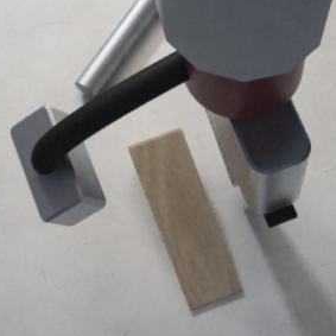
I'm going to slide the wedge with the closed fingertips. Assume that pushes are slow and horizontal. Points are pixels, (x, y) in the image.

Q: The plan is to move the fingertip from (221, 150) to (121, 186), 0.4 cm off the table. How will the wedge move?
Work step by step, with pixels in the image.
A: In the image, it goes mostly left.
The center of mass is at (178, 201). Projected to the push's height, it's at (179, 205).
The push's line passes above the center of mass.
Pushing left, above the center of mass, turns it counterclockwise.
Answer: It slides, and turns counterclockwise by about 55° (seen from above).
